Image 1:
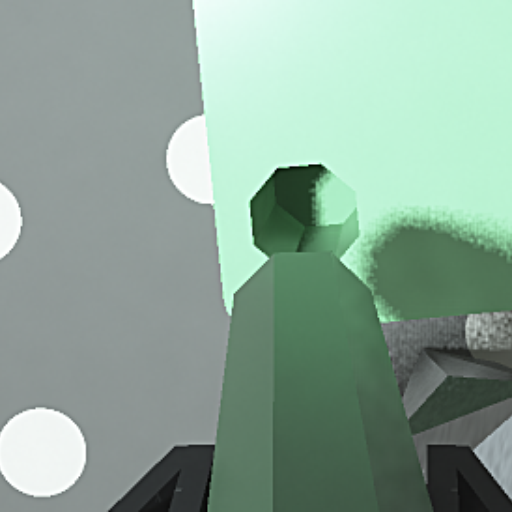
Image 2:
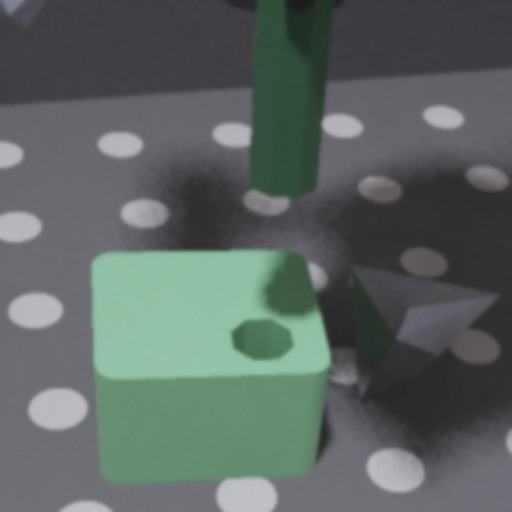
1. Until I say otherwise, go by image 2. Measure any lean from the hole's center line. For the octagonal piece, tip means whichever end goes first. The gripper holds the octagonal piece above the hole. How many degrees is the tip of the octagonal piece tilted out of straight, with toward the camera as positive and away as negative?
+6°
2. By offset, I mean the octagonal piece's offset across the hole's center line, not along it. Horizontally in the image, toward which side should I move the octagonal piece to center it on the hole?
The left.
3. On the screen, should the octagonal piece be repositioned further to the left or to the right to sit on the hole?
It should be repositioned further to the left.
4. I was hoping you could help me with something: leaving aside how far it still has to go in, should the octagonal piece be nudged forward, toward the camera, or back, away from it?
forward
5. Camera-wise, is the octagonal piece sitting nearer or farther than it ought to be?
farther
